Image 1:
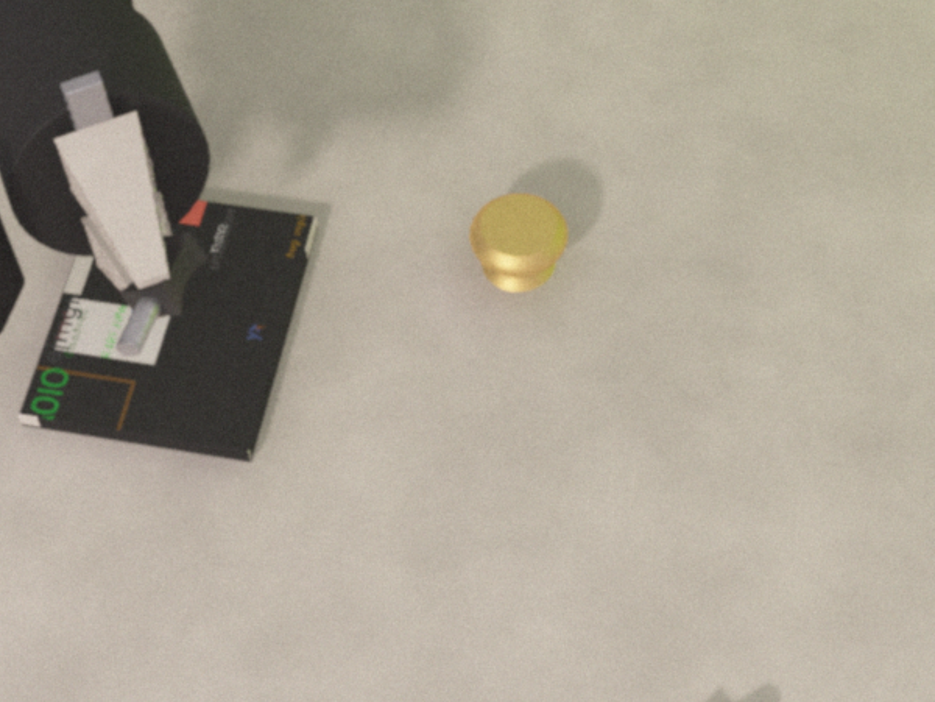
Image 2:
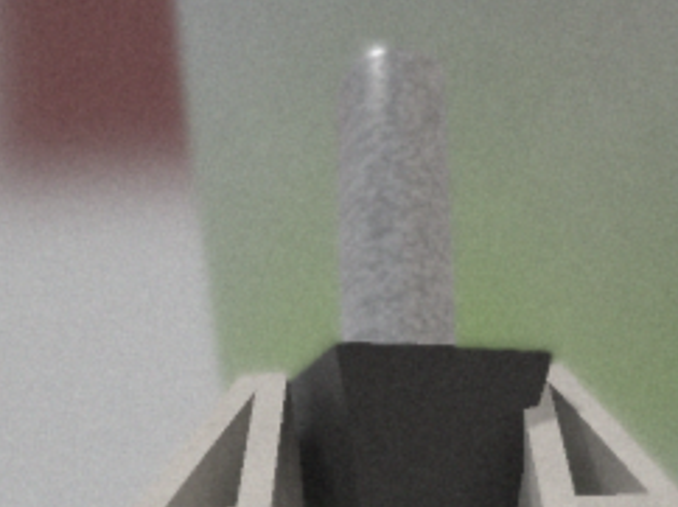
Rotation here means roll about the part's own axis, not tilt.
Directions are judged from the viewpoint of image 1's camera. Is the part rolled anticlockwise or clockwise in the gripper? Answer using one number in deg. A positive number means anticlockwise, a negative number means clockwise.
18
